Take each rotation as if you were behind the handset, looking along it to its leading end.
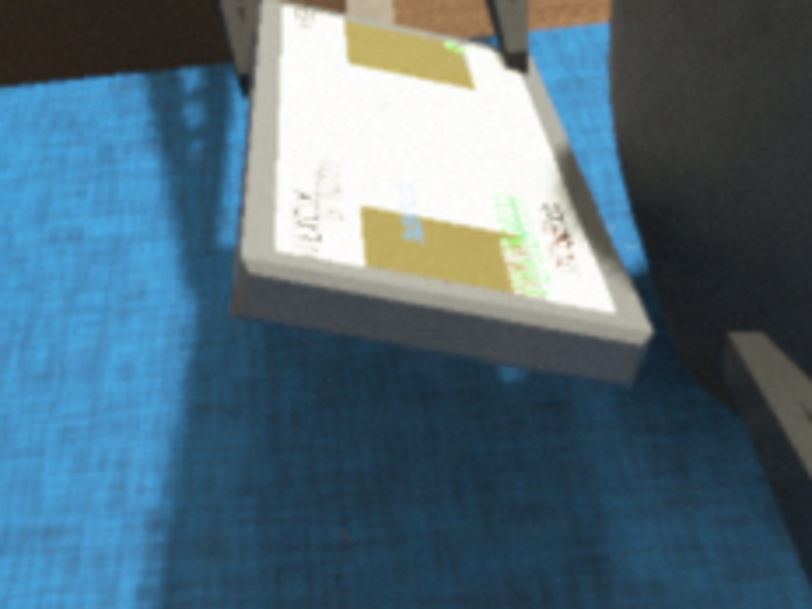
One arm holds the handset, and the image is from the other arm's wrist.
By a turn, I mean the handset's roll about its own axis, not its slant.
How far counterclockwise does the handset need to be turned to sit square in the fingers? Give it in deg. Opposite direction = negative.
-17
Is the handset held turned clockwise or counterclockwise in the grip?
counterclockwise
